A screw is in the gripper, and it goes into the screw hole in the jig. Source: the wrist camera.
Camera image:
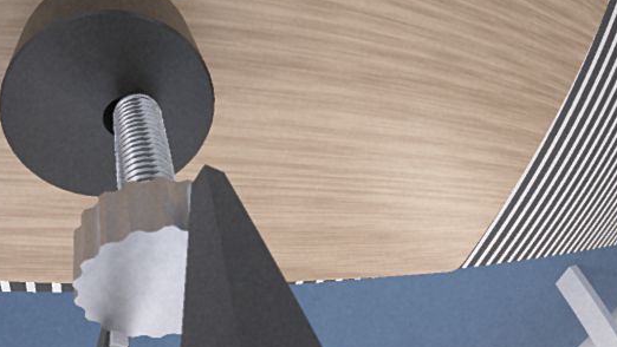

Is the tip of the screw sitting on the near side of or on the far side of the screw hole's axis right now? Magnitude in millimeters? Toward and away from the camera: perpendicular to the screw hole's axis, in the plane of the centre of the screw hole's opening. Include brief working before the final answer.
Leading end at (137, 113), screw hole at (126, 118)
Gap along the axis ≈ 3.2 mm
Pushed straight in, it lands at (136, 109)
Its miss has a component of 7.1 px to the near side
Scale that way ≈ 2.01 px/mm
Offset = 7.1 / 2.01 = 3.5 mm
=> Near side, 3.5 mm

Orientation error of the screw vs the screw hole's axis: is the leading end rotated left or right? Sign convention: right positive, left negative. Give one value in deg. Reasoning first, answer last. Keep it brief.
Leading end at (137, 113)
50 mm back along its center line: (147, 190)
If it were straight, that would be at (147, 190)
The difference has a component of 0.0 px right
At about 3.02 px/mm, that's 0.0 / 3.02 = 0.0 mm
Its tail end leans asin(0.0 / 50) = 0° that way
=> 0

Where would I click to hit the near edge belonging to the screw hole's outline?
(124, 96)

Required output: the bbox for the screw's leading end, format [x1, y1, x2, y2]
[115, 94, 158, 131]

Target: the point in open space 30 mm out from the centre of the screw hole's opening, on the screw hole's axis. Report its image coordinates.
(131, 159)

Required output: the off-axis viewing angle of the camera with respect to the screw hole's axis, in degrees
31 deg
